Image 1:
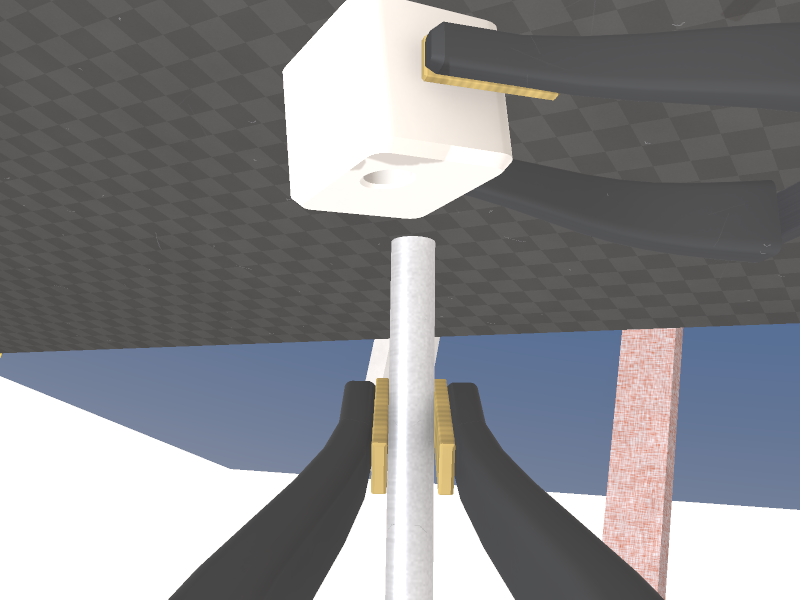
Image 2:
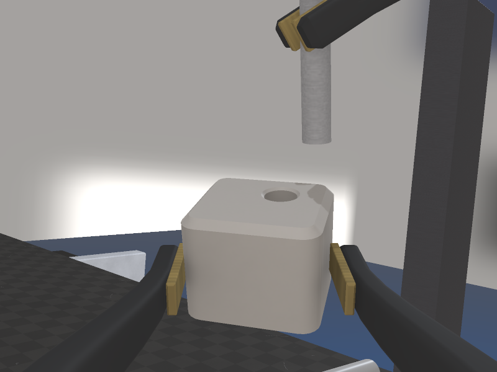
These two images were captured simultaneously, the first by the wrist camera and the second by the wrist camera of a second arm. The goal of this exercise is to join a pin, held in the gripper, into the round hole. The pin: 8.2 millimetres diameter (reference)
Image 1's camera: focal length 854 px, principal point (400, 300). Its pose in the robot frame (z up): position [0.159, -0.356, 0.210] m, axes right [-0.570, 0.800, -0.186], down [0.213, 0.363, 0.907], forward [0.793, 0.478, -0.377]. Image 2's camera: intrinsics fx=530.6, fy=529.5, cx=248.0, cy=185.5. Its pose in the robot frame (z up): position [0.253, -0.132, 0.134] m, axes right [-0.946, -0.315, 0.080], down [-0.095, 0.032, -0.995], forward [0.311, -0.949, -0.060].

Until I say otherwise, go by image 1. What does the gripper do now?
Tilt the pin's rear end 6 degrees to the right, pivoting on its leading end. Shift the pin 3.8 mm to the left and 9.6 mm further from the camera. Then guide it straight in.
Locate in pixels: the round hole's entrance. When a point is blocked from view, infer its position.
(388, 179)
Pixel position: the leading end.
(413, 242)
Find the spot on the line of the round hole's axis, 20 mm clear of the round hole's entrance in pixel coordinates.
(396, 275)
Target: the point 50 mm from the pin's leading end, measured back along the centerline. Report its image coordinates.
(410, 517)
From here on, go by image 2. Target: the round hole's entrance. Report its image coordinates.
(280, 194)
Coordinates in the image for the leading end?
(316, 141)
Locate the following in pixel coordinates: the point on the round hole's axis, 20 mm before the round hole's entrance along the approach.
(280, 128)
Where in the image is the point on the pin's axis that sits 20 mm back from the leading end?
(315, 69)
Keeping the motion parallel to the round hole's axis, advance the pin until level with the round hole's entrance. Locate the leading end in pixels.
(315, 194)
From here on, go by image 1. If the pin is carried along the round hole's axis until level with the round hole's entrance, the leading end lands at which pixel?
(405, 160)
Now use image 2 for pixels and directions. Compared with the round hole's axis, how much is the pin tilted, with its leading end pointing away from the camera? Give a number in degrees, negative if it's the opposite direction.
-6
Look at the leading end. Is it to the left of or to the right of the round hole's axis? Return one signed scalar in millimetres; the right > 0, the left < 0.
10.3
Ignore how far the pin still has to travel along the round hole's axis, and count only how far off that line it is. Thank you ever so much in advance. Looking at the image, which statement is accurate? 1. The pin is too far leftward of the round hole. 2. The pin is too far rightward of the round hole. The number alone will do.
2
